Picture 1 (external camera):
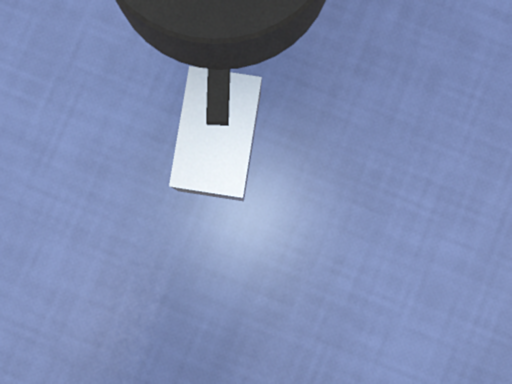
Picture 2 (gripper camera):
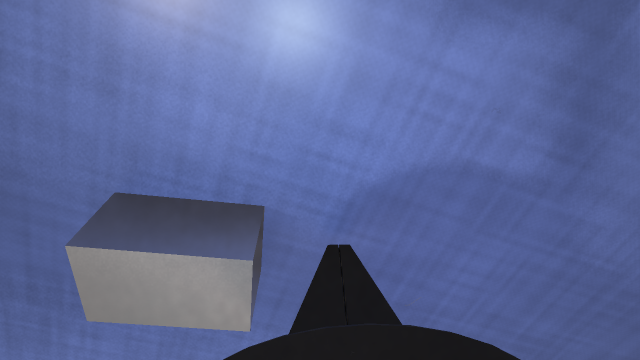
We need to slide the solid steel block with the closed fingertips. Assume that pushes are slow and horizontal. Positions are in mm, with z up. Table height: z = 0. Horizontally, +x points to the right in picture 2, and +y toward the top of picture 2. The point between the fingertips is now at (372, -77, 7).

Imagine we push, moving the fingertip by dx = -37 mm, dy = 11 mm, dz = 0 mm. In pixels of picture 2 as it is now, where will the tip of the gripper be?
(236, 228)

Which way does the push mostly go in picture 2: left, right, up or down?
left

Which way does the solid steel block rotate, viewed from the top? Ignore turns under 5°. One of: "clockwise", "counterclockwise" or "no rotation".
counterclockwise
